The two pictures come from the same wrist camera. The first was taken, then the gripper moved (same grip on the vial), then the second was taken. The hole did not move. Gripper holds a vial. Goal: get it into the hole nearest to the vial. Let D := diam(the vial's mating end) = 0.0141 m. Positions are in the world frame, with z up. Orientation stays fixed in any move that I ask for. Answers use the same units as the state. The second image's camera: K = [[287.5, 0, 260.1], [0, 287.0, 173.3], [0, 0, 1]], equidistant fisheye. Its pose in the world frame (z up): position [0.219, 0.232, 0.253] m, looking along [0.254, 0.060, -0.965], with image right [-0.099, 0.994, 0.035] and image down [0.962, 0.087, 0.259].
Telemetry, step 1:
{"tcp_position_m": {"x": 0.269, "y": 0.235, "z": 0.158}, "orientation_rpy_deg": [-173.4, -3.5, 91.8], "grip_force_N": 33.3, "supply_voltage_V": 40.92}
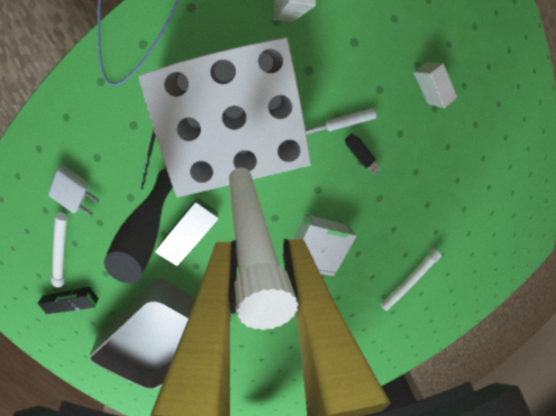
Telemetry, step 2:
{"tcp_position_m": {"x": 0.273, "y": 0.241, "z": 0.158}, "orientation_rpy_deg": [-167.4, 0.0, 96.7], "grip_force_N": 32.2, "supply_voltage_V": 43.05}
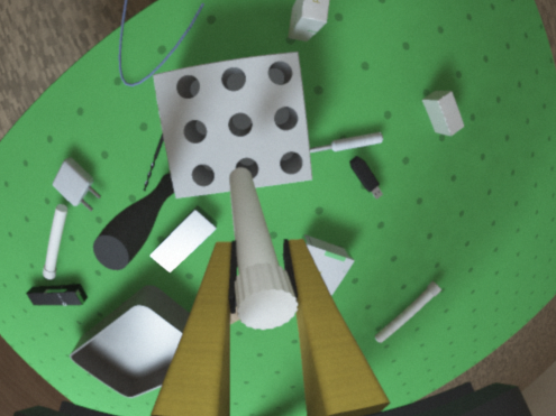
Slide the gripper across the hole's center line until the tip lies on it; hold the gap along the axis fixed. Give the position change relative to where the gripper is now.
{"x": 0.001, "y": 0.004, "z": 0.000}
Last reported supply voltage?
43.05 V
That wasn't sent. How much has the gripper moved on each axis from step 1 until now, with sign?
{"x": 0.004, "y": 0.006, "z": 0.000}
